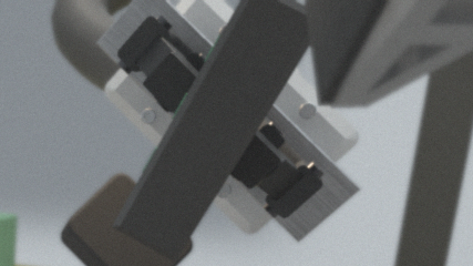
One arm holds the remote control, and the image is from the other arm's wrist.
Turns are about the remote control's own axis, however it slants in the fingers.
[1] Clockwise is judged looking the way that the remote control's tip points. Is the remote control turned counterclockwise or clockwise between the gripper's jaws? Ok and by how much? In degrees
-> clockwise, 15°
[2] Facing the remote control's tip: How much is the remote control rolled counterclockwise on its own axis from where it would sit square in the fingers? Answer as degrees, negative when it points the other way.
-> 15
